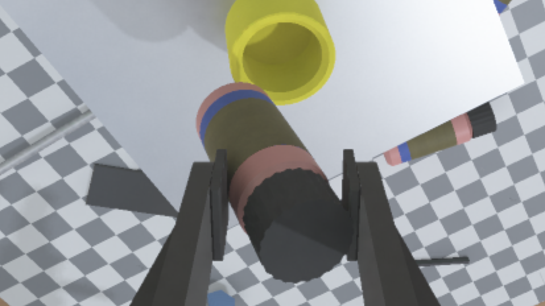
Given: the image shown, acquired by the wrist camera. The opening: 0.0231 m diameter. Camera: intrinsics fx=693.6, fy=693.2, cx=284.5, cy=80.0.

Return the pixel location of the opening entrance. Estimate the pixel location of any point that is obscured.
[283, 61]
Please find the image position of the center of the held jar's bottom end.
[233, 115]
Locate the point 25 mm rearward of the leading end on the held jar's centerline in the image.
[260, 162]
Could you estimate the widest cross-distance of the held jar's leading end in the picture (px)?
65
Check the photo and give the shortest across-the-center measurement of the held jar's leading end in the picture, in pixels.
55
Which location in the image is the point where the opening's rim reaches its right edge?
[323, 53]
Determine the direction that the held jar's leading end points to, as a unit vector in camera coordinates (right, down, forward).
[-0.33, -0.41, 0.85]
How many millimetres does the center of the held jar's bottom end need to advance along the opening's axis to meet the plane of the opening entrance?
12.5 mm
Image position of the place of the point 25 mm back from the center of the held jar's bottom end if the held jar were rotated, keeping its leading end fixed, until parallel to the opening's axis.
[240, 173]
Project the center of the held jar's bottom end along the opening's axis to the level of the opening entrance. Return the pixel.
[230, 90]
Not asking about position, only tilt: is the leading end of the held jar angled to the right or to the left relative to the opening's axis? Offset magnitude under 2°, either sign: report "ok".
Left
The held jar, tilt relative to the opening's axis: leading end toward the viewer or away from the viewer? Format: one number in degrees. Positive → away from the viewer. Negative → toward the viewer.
3.7
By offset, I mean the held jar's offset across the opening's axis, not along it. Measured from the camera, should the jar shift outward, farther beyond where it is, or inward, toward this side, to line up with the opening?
Inward
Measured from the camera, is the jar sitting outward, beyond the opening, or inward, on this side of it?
Outward
